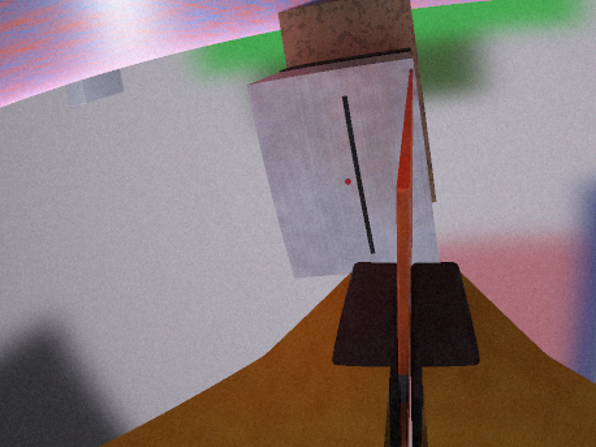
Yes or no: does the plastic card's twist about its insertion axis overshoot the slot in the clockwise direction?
Yes

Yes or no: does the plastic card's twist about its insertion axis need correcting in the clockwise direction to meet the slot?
No

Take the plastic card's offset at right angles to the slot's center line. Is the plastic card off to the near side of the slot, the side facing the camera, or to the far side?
near

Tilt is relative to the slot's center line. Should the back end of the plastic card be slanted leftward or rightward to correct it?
It should be slanted rightward.

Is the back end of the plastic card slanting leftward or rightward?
It slants leftward.

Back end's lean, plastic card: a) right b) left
b

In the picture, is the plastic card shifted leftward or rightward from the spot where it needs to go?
It's shifted rightward.

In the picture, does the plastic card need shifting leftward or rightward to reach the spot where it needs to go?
It needs shifting leftward.

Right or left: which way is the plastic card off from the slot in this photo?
It's off to the right.
